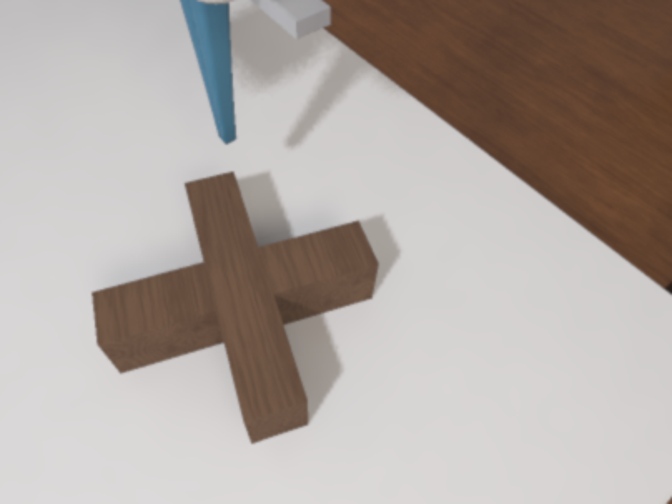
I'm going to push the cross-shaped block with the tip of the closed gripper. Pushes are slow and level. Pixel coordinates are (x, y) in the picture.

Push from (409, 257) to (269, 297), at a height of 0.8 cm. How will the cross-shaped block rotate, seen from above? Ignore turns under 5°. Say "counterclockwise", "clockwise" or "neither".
neither
